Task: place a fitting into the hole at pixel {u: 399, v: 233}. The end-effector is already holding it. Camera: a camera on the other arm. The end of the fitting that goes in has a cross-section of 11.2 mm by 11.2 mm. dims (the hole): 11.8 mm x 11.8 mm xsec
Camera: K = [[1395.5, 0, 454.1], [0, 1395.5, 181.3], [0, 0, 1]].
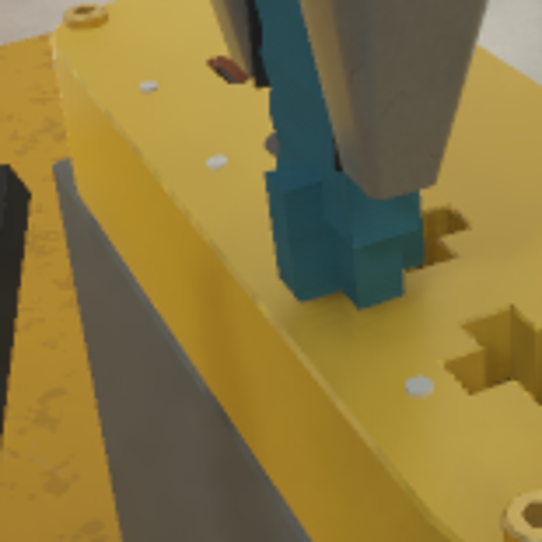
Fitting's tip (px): (352, 273)
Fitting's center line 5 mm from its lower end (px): (347, 219)
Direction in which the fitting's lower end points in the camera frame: [0.06, 0.89, 0.46]
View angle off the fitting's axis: 59°
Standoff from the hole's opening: 1.5 mm
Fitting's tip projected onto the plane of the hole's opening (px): (354, 289)
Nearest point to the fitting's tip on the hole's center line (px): (398, 218)

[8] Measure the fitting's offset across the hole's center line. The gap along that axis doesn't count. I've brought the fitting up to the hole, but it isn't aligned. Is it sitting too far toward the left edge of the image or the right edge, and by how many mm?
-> The left edge, 4.1 mm

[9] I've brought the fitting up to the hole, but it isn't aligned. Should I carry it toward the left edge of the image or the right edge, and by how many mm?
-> The right edge, 4.1 mm

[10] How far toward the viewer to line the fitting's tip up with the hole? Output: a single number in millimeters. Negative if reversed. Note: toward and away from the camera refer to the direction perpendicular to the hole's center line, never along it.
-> -8.5

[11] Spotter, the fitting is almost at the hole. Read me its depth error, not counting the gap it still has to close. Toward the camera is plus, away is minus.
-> +8.5 mm

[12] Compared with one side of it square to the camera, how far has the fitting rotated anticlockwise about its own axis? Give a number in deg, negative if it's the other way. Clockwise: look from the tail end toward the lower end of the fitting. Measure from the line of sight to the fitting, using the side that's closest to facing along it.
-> +21
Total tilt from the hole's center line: 2°
